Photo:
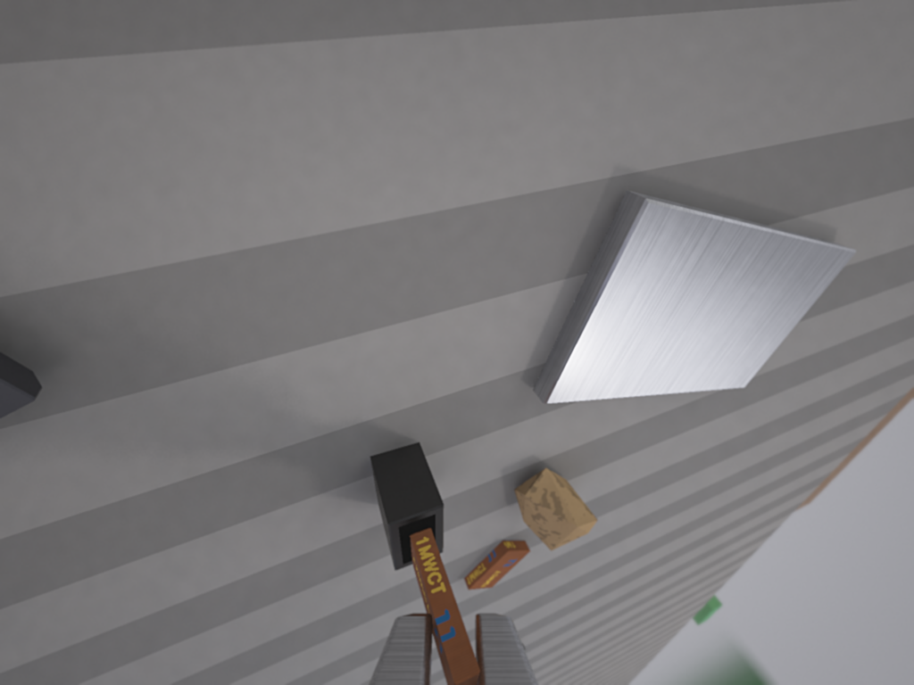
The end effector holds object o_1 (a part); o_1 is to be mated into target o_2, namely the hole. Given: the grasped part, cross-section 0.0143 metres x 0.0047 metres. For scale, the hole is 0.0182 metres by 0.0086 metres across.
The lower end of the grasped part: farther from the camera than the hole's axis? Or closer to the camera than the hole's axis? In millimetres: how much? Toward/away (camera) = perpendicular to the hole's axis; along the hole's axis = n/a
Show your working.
Leading end at [421, 546], hole at [418, 540]
Gap along the axis ≈ 2.4 mm
Pushed straight in, it lands at [418, 536]
Its miss has a component of 3.5 px closer to the camera
Scale that way ≈ 2.0 px/mm
Offset = 3.5 / 2.0 = 1.8 mm
Final answer: closer, 1.8 mm
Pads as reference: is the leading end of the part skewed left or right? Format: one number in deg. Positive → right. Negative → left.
-21
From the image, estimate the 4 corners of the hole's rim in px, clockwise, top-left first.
[398, 527], [435, 514], [435, 552], [403, 564]
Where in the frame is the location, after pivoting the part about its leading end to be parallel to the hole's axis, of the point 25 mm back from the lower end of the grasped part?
[461, 675]
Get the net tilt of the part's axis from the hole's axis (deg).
0°
